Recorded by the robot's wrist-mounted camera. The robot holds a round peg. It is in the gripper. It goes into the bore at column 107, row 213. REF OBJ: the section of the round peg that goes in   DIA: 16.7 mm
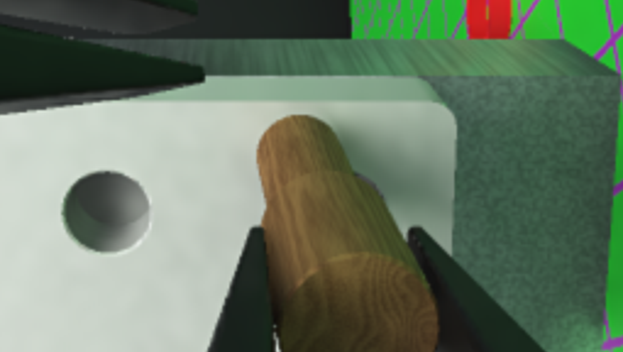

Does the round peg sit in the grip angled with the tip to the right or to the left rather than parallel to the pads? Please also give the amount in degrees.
3° left
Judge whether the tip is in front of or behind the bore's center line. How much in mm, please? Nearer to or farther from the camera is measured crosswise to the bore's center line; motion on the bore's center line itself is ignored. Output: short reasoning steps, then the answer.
Tip at (298, 155), bore at (107, 213)
Gap along the axis ≈ 0.5 mm
Pushed straight in, it lands at (298, 154)
Its miss has a component of 72.8 px toward the viewer
Scale that way ≈ 4.83 px/mm
Offset = 72.8 / 4.83 = 15.1 mm
Answer: 15.1 mm in front
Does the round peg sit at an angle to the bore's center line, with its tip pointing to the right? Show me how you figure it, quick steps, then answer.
Tip at (298, 155)
50 mm back along its center line: (338, 268)
If it were straight, that would be at (322, 268)
The difference has a component of 15.2 px to the right
At about 6.87 px/mm, that's 15.2 / 6.87 = 2.2 mm
Its back end leans asin(2.2 / 50) = 3° that way, so its tip points to the left
Answer: no
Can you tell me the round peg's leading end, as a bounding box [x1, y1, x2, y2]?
[256, 114, 340, 195]
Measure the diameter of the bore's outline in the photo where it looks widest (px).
86
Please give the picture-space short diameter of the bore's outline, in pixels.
81
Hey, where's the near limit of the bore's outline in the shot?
(109, 172)
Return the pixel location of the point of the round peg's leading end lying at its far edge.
(295, 195)
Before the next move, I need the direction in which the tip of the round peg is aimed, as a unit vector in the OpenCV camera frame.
[-0.04, -0.17, 0.98]
